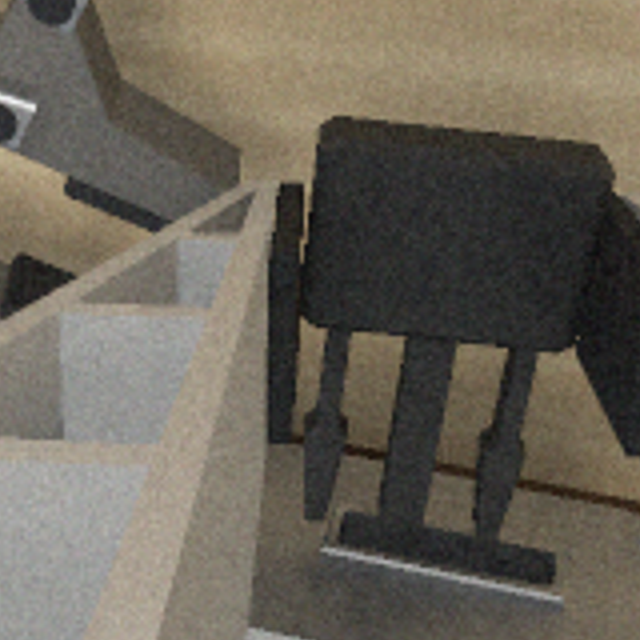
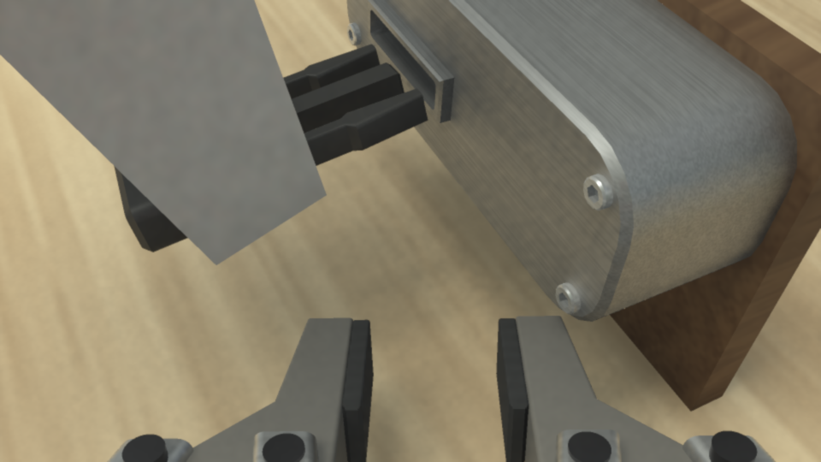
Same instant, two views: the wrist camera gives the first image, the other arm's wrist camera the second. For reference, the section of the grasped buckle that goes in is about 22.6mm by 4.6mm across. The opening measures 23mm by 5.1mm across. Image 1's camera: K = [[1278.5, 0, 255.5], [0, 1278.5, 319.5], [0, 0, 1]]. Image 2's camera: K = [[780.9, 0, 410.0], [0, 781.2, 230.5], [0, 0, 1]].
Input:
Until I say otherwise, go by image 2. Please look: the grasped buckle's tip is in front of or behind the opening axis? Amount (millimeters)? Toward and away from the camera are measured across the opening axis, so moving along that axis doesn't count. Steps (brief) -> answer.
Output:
Image 2: tip at (398, 80), opening at (400, 57)
Image 1: tip at (399, 517), opening at (446, 547)
Let g be the gap along the axis, d the offset away from image 2's camera, and s the offset downward in image 2
s ≈ 3.2 mm
In image 2 it looks 1.2 mm out along the axis: 0.92 g + 0.38 d - 0.01 s = 1.2
In image 1 it looks -5.3 mm across the axis (right is positive): 0.82 d - 0.58 s = -5.3
Solving: g = 3.1 mm, d = -4.2 mm
So: in front, 4.2 mm
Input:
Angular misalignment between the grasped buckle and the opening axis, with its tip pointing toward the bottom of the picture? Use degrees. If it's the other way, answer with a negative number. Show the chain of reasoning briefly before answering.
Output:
Tip at (398, 80)
30 mm back along its center line: (208, 154)
If it were straight, that would be at (201, 130)
The difference has a component of 26.2 px toward the bottom of the picture
At about 7.26 px/mm, that's 26.2 / 7.26 = 3.6 mm
Its rear end leans asin(3.6 / 30) = 7° that way, so its tip points toward the top of the picture
So: -7
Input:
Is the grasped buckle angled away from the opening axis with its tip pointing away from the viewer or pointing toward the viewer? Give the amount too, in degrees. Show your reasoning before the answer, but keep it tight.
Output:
If it were straight, the grasped buckle would be seen about 68° from end-on
It's seen about 76° from end-on
Its rear end leans 76 - 68 = 8° away from the viewer, so its tip points toward the viewer
So: toward, 8°
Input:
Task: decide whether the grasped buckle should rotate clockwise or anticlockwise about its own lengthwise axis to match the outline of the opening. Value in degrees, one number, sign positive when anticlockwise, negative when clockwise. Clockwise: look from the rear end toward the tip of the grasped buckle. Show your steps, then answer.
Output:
Across its tip, its midline runs from (394, 66) to (401, 93)
Matched to the opening, that would run from (396, 68) to (400, 92)
So it's rolled about 11° anticlockwise
So: -11
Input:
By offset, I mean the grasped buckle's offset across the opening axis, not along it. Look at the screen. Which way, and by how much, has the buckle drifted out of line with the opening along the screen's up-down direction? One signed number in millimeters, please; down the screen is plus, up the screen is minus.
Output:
+3.2 mm
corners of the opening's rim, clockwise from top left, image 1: (344, 509), (557, 552), (553, 588), (335, 542)
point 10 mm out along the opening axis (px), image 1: (456, 480)
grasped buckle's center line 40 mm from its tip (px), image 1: (462, 165)
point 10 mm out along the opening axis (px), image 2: (341, 72)
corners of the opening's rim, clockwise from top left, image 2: (370, 7), (436, 83), (434, 112), (370, 35)
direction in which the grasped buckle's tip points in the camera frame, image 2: [0.90, -0.39, 0.19]
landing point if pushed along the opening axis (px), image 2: (416, 75)
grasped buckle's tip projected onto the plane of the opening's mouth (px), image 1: (396, 537)
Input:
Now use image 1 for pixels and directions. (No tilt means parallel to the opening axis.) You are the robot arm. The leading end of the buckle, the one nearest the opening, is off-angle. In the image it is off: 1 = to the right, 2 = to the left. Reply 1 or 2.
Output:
2
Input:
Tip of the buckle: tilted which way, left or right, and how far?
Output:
2° to the left
